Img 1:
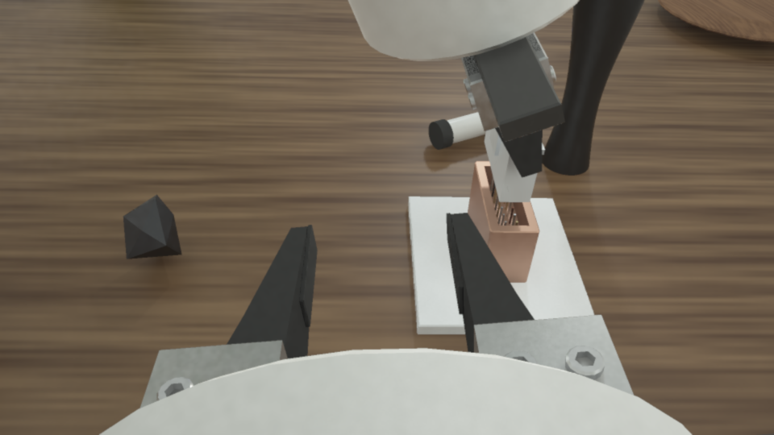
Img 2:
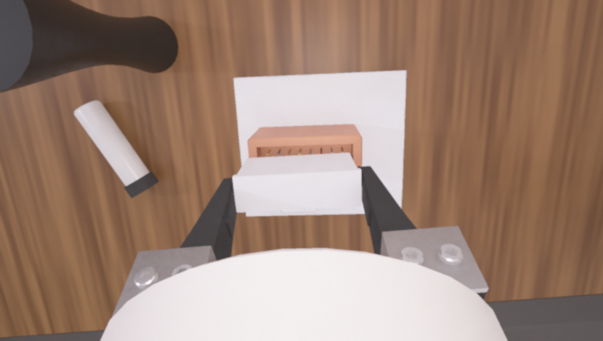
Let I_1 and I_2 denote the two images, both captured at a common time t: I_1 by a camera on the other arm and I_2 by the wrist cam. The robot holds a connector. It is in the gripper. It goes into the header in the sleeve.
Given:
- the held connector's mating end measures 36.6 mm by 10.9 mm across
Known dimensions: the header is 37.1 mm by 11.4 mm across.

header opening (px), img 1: (505, 194)
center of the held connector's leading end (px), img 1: (505, 170)
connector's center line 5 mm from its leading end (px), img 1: (507, 160)
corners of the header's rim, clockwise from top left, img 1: (484, 165), (511, 166), (529, 225), (498, 225)
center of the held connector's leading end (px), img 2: (298, 169)
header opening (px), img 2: (305, 159)
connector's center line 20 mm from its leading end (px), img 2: (297, 187)
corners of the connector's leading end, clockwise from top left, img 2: (247, 157), (349, 152), (349, 181), (250, 186)
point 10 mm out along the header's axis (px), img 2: (303, 166)
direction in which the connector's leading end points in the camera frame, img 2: [0.01, -0.28, 0.96]
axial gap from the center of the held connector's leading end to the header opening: 10 mm
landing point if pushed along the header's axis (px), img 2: (300, 162)
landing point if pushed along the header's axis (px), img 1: (501, 191)
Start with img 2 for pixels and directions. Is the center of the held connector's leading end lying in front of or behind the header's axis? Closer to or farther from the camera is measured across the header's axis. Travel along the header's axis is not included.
behind
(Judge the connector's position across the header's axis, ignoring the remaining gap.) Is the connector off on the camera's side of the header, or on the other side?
the other side
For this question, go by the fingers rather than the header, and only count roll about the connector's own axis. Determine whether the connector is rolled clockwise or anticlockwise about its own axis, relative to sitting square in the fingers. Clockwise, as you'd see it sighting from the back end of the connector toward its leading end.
clockwise
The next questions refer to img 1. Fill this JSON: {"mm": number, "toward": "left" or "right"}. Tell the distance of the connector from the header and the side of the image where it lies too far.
{"mm": 2, "toward": "left"}
